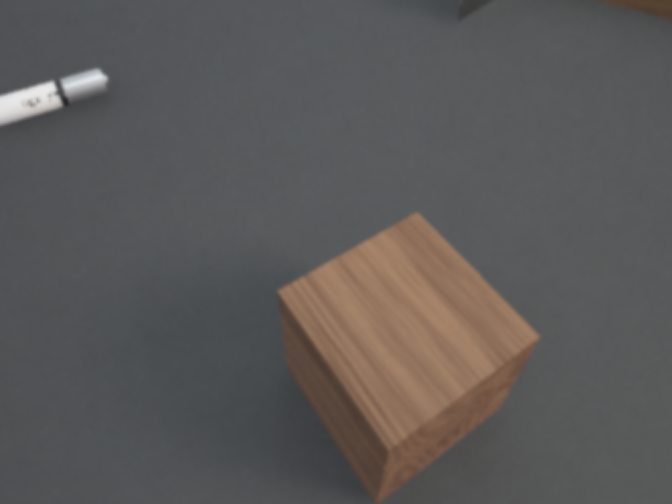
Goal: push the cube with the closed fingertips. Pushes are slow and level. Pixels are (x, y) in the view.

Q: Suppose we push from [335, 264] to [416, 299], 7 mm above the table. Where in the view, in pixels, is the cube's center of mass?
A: [397, 354]

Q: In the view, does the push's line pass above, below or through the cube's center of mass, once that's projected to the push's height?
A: Above it

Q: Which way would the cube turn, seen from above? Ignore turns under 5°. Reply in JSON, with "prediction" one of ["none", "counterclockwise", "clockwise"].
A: {"prediction": "clockwise"}
